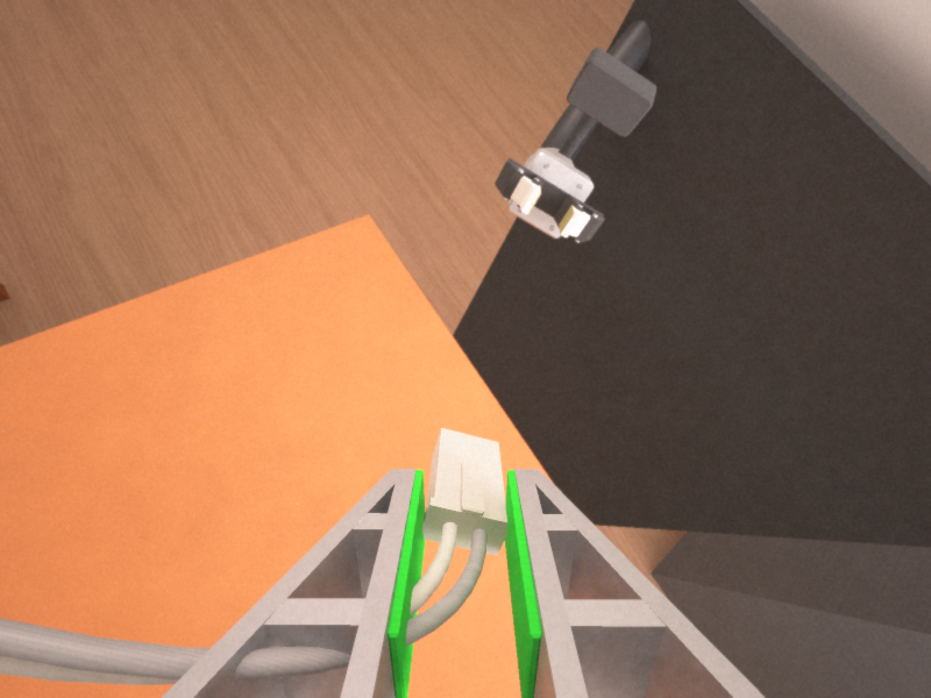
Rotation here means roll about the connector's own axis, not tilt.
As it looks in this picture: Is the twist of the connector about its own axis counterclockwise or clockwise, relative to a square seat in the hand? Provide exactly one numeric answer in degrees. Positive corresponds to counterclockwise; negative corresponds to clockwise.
-16.6
